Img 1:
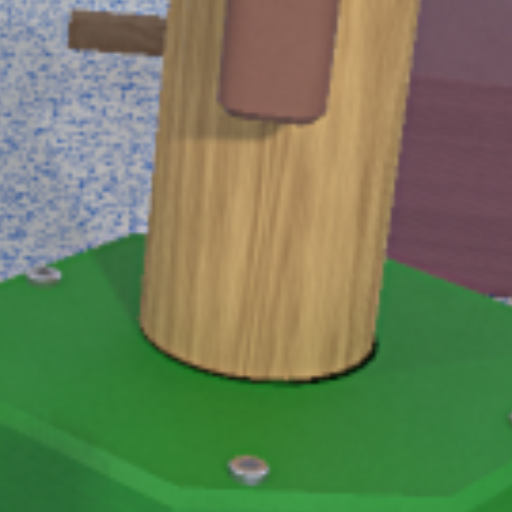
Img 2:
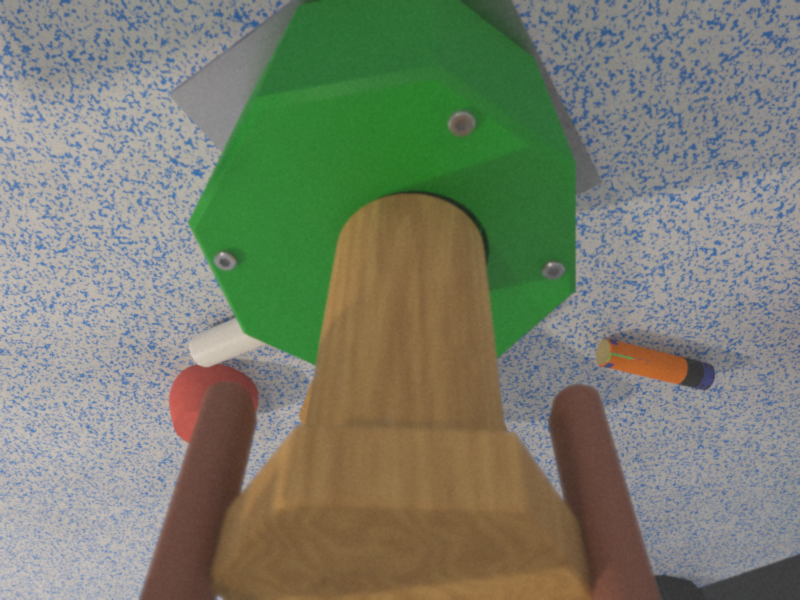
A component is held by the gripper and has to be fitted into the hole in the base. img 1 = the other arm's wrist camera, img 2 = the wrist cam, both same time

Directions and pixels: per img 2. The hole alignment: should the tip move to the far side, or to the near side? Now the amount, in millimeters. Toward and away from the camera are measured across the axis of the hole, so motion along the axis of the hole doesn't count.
0.4 mm to the far side
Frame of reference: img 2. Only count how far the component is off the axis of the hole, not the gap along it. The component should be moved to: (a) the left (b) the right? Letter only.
b
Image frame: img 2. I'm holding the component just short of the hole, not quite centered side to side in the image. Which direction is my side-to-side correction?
Rightward.
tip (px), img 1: (256, 325)
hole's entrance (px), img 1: (258, 331)
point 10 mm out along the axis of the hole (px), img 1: (266, 261)
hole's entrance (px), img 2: (414, 255)
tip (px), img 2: (410, 256)
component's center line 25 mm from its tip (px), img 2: (407, 344)
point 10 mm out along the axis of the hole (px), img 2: (414, 286)
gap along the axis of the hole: 1.2 mm
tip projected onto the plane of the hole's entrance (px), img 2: (410, 253)
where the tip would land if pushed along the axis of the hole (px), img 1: (255, 334)
